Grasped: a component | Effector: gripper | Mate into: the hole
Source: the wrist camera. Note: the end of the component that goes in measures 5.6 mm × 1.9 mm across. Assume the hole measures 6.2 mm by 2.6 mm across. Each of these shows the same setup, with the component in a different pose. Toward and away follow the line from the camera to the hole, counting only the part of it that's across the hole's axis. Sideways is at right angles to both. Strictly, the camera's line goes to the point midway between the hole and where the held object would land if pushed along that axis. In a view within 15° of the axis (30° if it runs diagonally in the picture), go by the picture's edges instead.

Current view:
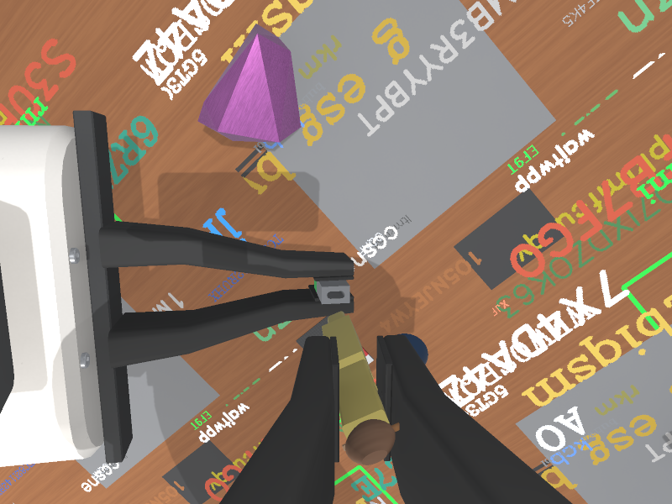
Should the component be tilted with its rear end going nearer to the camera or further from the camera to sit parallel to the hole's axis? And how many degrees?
further, 2°
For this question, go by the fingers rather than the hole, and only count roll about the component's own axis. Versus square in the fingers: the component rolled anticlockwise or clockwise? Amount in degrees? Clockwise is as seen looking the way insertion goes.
anticlockwise, 23°
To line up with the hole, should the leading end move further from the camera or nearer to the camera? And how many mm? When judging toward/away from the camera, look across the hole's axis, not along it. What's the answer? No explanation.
nearer, 0.4 mm
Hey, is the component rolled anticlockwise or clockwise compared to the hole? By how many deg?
anticlockwise, 23°
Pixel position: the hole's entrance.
(335, 295)
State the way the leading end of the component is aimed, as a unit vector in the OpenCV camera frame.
[-0.08, -0.18, 0.98]

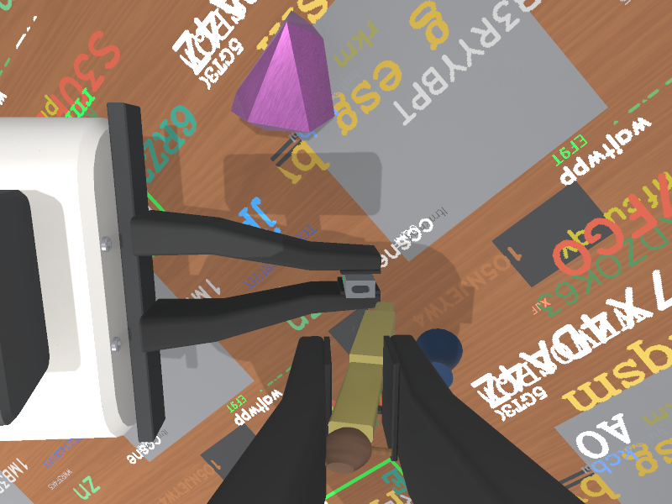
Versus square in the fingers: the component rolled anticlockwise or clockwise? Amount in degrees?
0°
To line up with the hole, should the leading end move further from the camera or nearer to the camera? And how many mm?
nearer, 2.3 mm
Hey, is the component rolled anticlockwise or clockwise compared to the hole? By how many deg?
0°
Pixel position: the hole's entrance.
(360, 289)
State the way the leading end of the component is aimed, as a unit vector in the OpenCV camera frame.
[0.19, -0.25, 0.95]

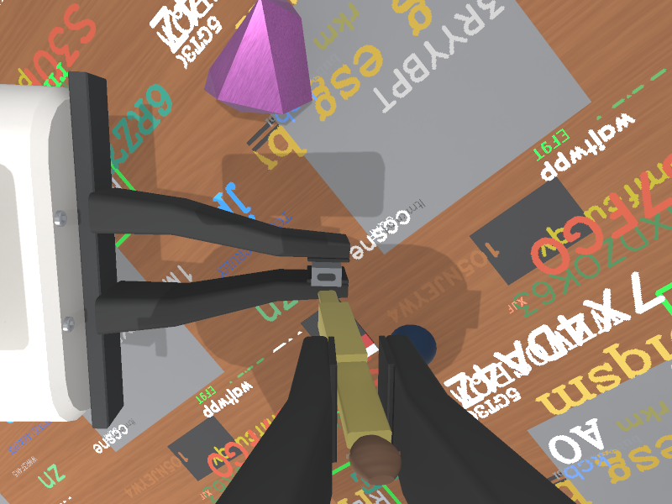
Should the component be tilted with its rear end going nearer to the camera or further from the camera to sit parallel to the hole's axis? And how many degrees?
nearer, 8°
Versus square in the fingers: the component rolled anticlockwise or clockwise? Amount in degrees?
clockwise, 2°
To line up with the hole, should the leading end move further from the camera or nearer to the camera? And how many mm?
nearer, 2.0 mm
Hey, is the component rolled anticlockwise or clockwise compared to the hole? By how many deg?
anticlockwise, 1°
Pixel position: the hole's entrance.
(326, 277)
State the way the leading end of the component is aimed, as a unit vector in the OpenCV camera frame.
[-0.14, -0.33, 0.93]
